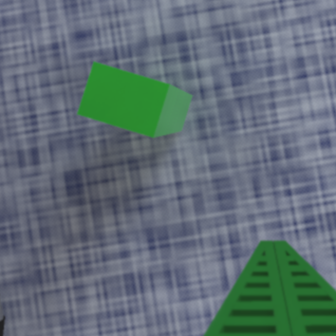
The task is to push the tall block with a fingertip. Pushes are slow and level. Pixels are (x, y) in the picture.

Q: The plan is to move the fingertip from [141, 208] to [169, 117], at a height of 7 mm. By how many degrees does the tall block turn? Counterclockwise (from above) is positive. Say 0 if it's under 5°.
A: 25
